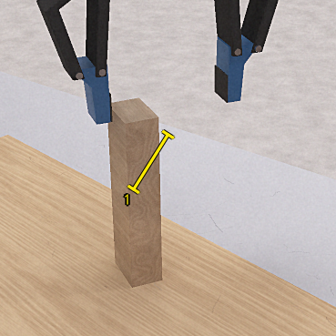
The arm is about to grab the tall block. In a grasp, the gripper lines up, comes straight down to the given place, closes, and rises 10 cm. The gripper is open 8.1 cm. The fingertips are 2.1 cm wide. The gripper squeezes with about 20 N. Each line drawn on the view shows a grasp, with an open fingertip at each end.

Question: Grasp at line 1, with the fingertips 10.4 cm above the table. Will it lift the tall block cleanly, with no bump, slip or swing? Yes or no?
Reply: No
